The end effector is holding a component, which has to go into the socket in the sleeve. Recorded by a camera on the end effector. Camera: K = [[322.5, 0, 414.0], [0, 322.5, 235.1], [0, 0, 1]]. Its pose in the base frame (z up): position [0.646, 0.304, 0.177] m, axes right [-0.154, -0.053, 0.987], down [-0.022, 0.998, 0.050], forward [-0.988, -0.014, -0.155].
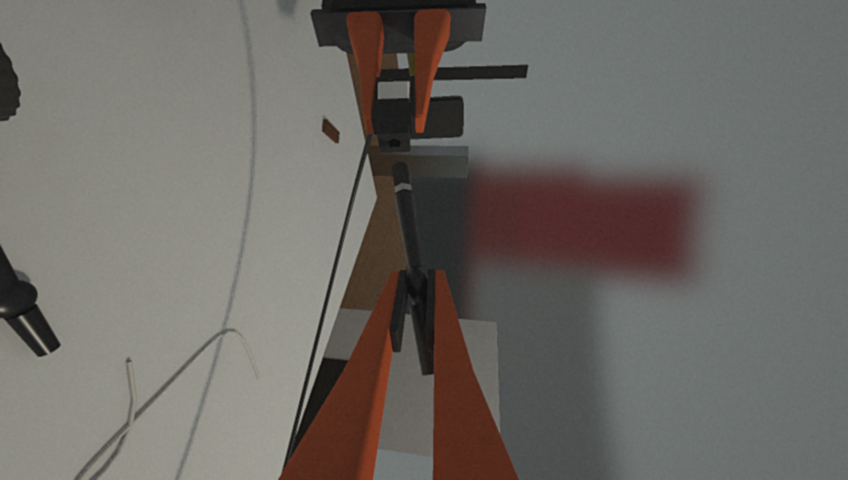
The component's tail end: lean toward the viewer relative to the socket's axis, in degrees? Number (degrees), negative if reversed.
1
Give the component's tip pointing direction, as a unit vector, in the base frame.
[-0.27, -0.93, -0.24]
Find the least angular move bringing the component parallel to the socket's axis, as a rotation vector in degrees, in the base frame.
[-8, 2, -1]
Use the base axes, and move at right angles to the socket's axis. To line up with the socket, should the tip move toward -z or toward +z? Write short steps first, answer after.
Move to the right ≈ -1.9 mm, along [-0.21, -0.05, 0.98]
Move away from the viewer ≈ -0.4 mm, along [-0.94, 0.30, -0.19]
z: -1.9 × 0.98 + -0.4 × -0.19 = -1.8 mm
Answer: -z
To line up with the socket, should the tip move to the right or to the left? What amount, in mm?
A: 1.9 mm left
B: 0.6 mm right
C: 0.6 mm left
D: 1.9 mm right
A
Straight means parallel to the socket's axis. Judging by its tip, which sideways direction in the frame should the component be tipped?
Right
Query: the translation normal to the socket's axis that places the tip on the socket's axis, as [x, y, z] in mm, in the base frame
[0.8, 0.0, -1.8]
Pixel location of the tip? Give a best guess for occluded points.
(399, 164)
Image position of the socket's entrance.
(394, 143)
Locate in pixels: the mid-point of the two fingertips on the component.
(418, 279)
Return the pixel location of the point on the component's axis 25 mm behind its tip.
(408, 225)
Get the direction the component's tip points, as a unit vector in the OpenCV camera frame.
[-0.15, -0.94, 0.31]
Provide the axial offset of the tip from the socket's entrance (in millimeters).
9.1
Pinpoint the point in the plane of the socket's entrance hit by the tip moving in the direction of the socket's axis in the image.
(399, 143)
